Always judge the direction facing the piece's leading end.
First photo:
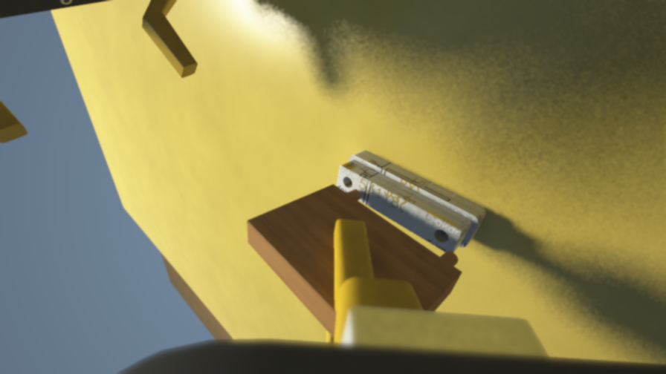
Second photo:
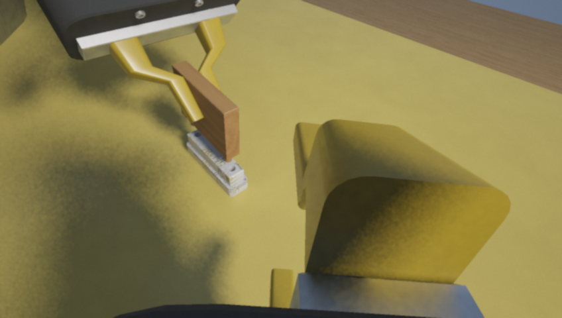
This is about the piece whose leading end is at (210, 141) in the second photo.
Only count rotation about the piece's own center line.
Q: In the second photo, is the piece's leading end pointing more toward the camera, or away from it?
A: Away
